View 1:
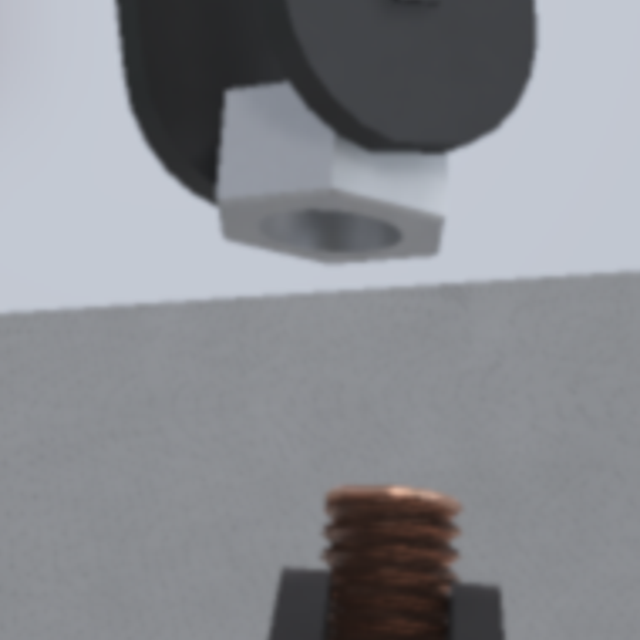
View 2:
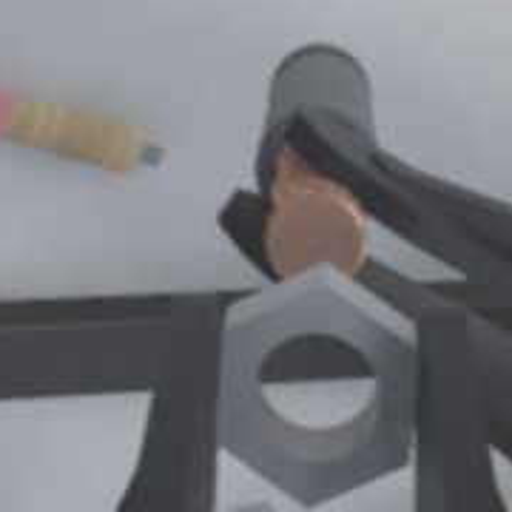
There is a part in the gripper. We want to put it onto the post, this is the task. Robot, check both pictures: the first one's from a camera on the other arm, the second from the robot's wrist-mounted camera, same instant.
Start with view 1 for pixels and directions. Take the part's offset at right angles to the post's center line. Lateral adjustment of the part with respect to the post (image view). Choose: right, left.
Right
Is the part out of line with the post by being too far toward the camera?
Yes
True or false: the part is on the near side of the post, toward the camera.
True
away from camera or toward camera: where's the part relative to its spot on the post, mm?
toward camera, 3.3 mm
